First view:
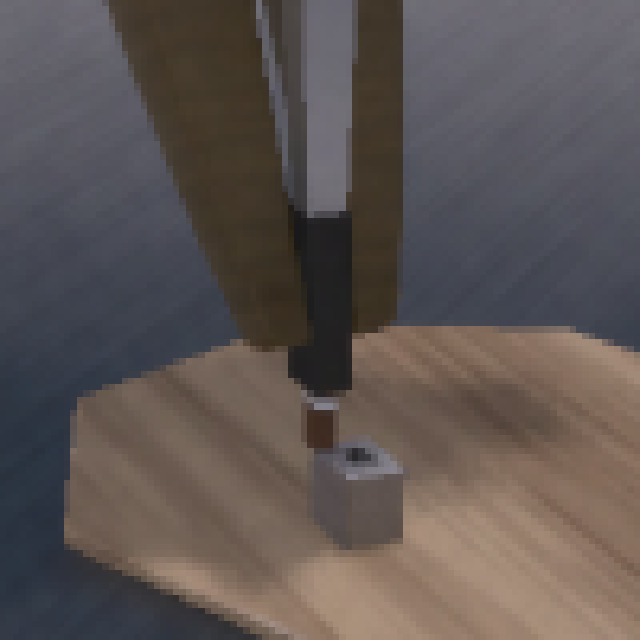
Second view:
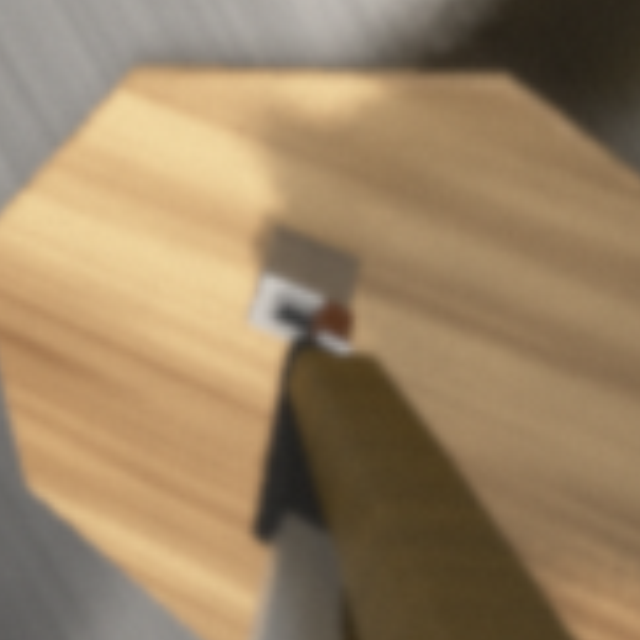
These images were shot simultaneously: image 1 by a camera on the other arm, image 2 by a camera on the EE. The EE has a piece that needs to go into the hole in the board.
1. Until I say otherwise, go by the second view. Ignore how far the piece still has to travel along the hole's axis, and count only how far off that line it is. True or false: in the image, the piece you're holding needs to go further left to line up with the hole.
True
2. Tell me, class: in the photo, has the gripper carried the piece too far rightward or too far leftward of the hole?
It has carried it too far rightward.
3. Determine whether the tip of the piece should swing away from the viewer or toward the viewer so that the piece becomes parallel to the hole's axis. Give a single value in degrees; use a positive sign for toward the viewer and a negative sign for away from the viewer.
2
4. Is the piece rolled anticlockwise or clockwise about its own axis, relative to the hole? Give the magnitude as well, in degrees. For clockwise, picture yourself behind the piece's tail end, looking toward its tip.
Hard to tell from this view: probably between 25° clockwise and 16° anticlockwise. A closer look or another angle would help.
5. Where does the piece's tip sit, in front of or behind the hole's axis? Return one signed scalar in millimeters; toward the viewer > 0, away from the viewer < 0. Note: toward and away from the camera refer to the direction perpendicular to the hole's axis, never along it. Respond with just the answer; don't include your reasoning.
3
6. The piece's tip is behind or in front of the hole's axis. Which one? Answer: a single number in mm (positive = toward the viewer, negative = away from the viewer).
3
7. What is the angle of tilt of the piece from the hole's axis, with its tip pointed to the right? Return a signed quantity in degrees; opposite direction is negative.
-2
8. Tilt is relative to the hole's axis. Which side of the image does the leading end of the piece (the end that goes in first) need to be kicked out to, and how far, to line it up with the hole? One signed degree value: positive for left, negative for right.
-2°
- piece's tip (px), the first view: [319, 446]
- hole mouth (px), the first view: [358, 455]
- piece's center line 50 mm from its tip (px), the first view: [318, 17]
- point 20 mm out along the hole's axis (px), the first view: [366, 289]
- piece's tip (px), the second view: [336, 312]
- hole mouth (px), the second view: [296, 319]
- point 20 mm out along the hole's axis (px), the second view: [263, 470]
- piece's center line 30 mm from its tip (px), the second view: [304, 559]
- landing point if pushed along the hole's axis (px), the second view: [337, 310]
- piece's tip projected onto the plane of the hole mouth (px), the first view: [319, 448]
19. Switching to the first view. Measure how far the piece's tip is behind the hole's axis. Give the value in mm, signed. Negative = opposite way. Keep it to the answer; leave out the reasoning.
2
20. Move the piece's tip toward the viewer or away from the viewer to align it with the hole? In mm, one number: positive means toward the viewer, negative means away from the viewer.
2
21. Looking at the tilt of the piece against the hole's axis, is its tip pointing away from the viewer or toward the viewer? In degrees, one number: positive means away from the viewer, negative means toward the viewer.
0
